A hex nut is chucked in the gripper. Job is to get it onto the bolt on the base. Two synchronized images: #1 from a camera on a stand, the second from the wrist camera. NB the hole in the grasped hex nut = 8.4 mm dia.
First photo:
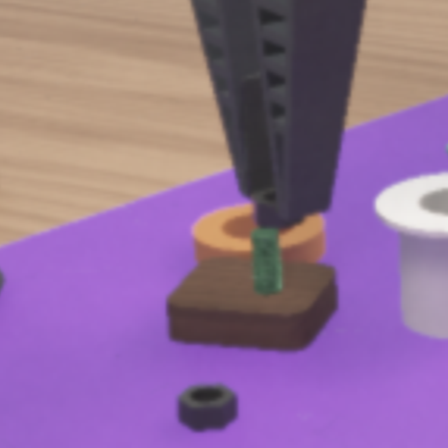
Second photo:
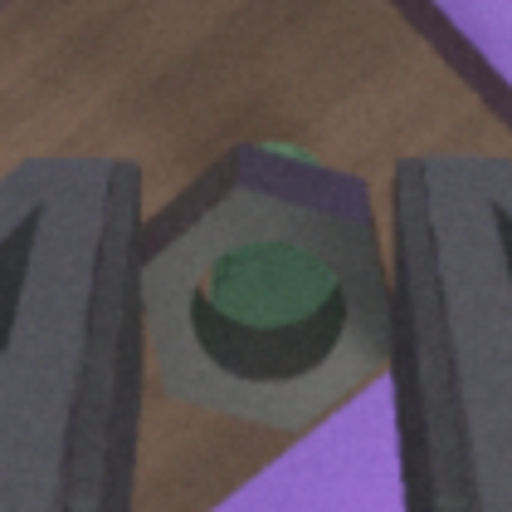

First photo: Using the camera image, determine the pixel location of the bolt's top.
(264, 231)
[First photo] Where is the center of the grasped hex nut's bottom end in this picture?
(278, 221)
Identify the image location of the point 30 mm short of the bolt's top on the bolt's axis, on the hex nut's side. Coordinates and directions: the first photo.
(257, 123)
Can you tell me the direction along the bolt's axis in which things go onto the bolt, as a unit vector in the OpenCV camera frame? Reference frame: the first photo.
[0.06, 0.95, 0.32]
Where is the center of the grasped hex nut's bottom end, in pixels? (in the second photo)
(267, 259)
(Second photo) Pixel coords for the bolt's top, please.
(277, 318)
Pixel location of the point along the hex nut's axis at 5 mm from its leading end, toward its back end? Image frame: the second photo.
(267, 298)
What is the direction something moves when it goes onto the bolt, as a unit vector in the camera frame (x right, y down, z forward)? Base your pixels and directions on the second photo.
[-0.02, -0.39, 0.92]
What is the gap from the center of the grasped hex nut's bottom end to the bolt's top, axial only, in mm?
1.8
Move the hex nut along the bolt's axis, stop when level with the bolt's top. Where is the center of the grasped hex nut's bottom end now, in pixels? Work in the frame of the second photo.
(267, 245)
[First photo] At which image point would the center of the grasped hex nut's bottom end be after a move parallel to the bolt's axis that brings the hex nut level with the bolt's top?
(278, 227)
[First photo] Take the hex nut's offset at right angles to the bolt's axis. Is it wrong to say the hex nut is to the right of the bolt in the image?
No
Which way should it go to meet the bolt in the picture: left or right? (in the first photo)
Left
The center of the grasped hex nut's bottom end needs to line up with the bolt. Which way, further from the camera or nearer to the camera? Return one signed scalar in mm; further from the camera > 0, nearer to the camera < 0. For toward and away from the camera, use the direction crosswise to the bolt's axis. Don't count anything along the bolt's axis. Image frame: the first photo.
-2.7
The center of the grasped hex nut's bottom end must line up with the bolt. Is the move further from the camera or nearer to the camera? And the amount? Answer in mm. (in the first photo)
2.7 mm nearer
